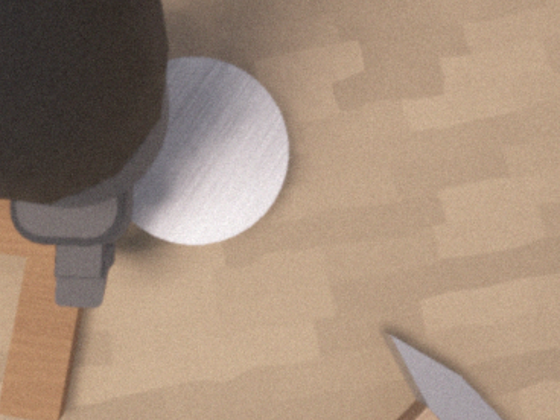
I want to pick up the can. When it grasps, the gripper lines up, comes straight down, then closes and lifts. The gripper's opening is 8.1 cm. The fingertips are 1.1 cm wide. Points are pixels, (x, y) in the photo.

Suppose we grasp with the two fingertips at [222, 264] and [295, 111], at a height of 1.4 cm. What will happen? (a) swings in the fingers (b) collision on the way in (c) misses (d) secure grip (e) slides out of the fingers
e
